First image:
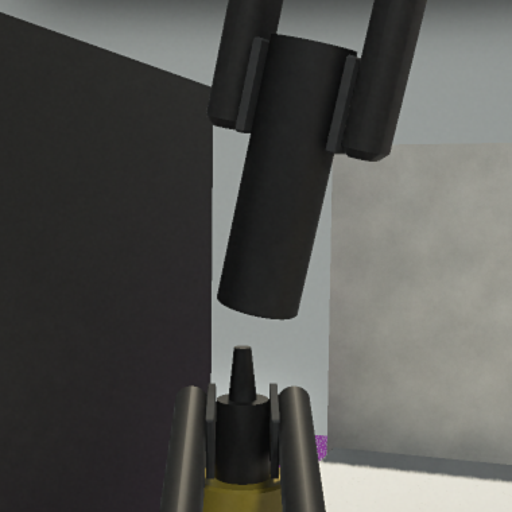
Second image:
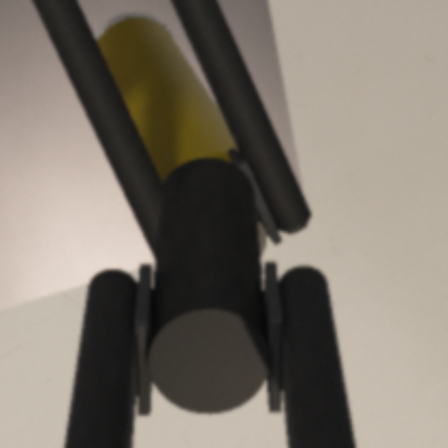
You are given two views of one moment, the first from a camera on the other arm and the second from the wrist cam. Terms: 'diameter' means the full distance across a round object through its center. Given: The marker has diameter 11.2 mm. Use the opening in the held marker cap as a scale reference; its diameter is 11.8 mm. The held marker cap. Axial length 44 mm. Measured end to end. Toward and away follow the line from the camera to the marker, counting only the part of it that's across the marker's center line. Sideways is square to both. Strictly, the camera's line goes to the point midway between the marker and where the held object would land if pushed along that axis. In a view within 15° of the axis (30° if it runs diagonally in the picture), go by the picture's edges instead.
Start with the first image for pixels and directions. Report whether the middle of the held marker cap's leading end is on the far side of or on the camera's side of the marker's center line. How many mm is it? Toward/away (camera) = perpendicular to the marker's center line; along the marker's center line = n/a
20.9 mm to the camera's side
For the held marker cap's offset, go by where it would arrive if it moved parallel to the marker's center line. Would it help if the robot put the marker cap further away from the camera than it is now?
Yes
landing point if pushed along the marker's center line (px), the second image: (190,170)
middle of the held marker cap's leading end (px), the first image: (256,307)
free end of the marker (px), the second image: (253,272)
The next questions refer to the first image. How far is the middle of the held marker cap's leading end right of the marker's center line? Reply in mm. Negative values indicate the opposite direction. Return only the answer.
2.6
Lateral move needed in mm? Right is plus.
-2.6 mm
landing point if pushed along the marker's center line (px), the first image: (256,370)
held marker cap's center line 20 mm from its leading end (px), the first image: (282,190)
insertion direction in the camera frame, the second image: [-0.27, -0.38, 0.89]
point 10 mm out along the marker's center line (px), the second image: (270,303)
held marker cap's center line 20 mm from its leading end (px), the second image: (208,266)
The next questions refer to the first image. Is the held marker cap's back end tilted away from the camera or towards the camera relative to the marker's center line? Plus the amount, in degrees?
5.4 degrees towards
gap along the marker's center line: 10.9 mm
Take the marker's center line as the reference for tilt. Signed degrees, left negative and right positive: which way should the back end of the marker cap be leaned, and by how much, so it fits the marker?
-11.8°
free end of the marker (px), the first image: (242,347)
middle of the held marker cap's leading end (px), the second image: (207,201)
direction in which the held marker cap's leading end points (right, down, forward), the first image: [-0.20, 0.95, 0.22]
